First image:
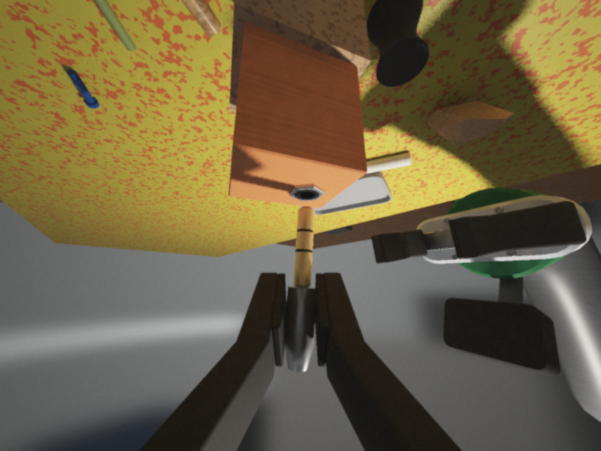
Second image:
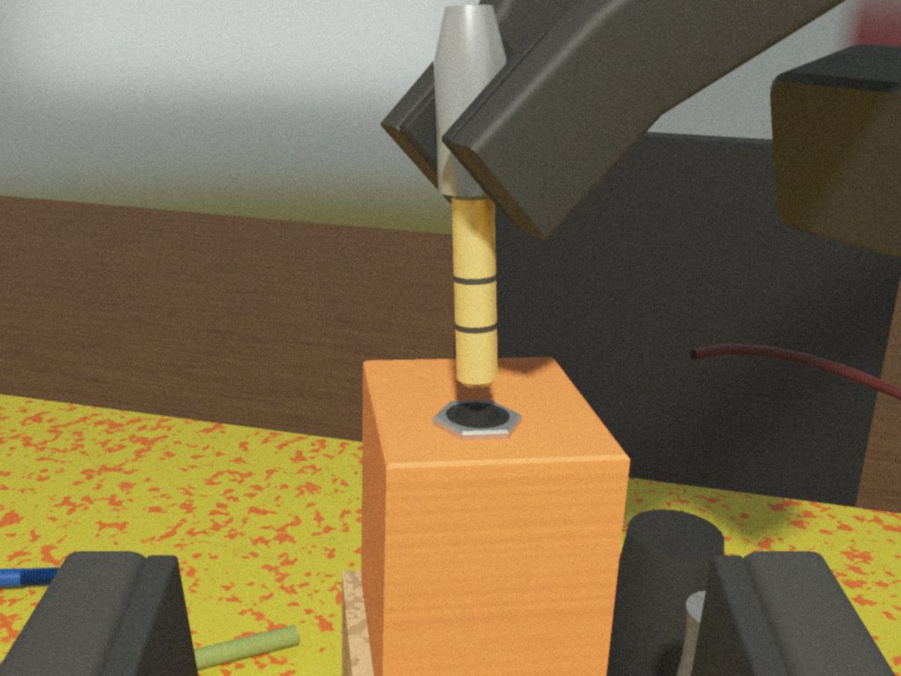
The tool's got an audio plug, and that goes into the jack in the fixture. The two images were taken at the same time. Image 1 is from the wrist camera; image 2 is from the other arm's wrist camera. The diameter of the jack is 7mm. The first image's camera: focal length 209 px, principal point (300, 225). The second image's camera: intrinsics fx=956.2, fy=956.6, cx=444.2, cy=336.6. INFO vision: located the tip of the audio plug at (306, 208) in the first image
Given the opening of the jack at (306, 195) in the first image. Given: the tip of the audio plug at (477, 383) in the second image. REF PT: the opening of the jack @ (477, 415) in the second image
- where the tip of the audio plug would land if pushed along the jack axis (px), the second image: (475, 414)

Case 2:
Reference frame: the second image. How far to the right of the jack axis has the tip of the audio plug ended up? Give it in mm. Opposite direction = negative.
-0.3

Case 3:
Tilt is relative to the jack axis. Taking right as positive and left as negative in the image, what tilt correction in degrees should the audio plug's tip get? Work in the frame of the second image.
-4°

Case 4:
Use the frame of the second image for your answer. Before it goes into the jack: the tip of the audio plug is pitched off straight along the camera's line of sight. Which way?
Toward the lens

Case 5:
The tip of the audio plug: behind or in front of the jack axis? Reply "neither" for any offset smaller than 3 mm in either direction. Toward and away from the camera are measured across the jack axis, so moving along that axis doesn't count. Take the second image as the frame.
neither
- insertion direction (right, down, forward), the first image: [0.00, -0.96, 0.27]
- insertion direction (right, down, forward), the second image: [-0.04, 0.95, 0.32]
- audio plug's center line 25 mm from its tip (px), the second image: (473, 224)
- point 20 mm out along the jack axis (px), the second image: (484, 293)
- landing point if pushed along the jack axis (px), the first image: (306, 195)
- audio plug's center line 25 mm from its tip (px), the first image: (302, 273)
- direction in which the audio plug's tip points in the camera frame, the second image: [0.03, 0.95, 0.30]
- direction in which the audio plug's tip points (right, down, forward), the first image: [0.06, -0.97, 0.23]
